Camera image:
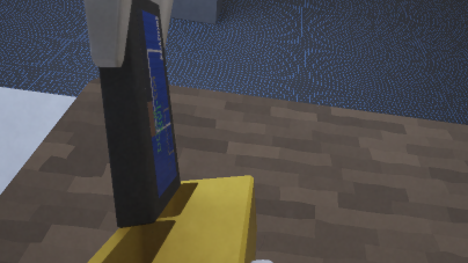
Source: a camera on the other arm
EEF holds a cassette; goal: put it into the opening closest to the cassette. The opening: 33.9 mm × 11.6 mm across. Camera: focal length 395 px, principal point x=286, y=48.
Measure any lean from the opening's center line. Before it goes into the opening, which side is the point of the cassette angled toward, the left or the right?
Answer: It's angled toward the right.
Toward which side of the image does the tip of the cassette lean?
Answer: Right
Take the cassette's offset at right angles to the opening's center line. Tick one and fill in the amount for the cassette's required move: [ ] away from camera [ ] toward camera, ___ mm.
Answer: Away from camera, 5 mm
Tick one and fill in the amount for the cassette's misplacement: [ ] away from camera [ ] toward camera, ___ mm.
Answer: Toward camera, 5 mm
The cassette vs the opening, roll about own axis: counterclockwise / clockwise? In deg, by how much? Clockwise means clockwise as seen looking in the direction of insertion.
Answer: 0°
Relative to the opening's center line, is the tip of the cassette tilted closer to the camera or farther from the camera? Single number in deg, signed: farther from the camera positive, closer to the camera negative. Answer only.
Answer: 0
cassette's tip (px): x=153, y=204
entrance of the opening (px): x=172, y=198
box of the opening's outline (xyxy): [137, 181, 199, 220]
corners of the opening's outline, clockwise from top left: x=167, y=184, x=199, y=181, x=179, y=216, x=137, y=220
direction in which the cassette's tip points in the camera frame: [0.13, 0.99, -0.03]
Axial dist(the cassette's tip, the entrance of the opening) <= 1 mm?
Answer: yes
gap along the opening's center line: 1 mm
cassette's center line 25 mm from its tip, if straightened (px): x=148, y=122
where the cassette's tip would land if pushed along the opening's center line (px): x=153, y=206
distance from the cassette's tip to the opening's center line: 8 mm
